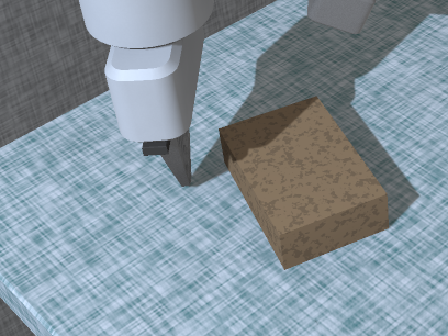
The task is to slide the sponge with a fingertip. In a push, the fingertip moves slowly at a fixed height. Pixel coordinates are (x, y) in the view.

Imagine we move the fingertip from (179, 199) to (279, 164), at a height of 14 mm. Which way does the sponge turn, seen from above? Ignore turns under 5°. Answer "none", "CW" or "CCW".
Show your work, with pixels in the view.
In the view, it goes mostly right.
The center of mass is at (301, 177).
The push's line passes above the center of mass.
Pushing right, above the center of mass, turns it clockwise.
Answer: CW
